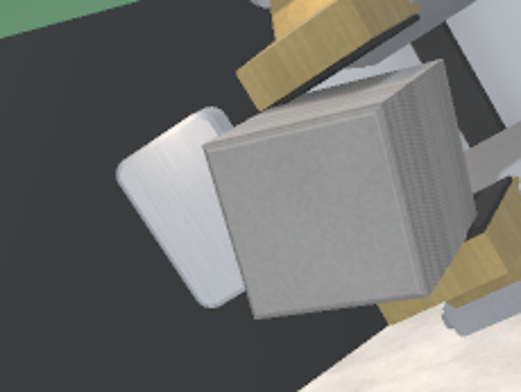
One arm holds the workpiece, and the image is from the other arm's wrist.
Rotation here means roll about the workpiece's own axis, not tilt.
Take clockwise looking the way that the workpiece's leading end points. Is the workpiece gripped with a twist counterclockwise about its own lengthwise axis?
Yes

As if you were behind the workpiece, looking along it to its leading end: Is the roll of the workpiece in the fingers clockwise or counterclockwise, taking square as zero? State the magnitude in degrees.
Counterclockwise, 17.3°

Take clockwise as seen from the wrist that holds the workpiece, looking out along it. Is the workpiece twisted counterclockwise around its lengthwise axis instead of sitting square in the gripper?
Yes
